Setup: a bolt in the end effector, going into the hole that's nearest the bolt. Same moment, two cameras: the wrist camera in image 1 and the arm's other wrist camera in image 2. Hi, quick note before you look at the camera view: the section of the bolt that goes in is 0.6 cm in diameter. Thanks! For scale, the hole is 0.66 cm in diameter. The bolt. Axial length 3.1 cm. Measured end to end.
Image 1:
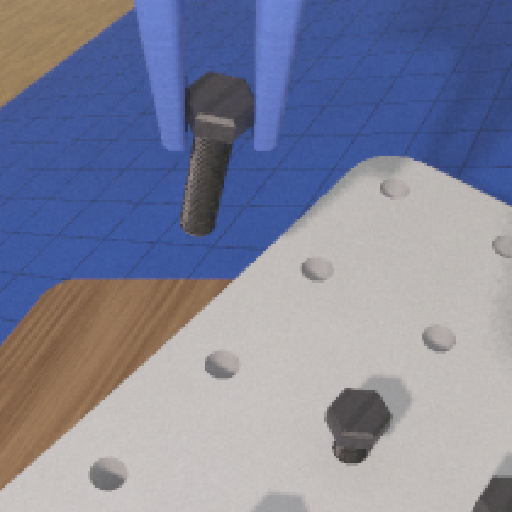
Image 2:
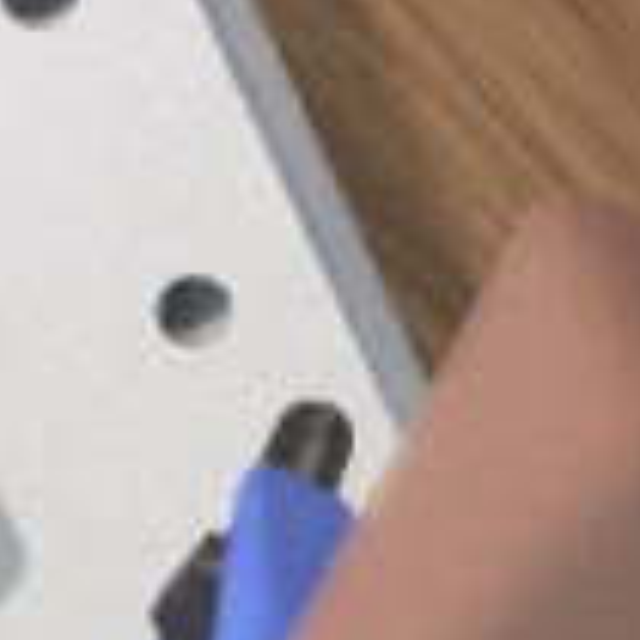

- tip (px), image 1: (197, 223)
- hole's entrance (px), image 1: (222, 364)
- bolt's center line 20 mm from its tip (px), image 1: (212, 147)
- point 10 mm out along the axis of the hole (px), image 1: (222, 332)
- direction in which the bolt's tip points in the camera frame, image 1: [-0.13, 0.66, 0.74]
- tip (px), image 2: (315, 434)
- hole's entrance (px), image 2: (194, 312)
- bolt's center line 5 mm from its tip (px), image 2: (304, 461)
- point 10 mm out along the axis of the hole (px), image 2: (194, 350)
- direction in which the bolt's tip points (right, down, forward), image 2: [0.25, -0.39, 0.89]
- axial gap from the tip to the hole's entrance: 29.3 mm
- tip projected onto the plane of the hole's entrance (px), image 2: (301, 309)
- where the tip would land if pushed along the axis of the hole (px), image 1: (200, 330)
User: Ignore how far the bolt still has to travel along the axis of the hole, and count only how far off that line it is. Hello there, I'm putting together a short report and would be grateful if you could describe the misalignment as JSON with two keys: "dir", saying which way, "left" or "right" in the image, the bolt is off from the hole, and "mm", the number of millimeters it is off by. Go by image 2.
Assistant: {"dir": "right", "mm": 8.9}
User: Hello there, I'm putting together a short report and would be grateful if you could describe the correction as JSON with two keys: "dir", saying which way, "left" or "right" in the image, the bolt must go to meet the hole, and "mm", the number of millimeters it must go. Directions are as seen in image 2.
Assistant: {"dir": "left", "mm": 8.9}
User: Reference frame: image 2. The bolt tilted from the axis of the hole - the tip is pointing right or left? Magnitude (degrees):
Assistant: 12° right
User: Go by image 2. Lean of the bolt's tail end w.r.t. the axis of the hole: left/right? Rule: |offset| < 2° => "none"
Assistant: left
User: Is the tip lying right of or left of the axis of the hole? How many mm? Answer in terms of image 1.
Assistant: 4.0 mm left
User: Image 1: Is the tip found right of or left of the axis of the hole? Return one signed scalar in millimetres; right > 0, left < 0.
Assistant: -4.0
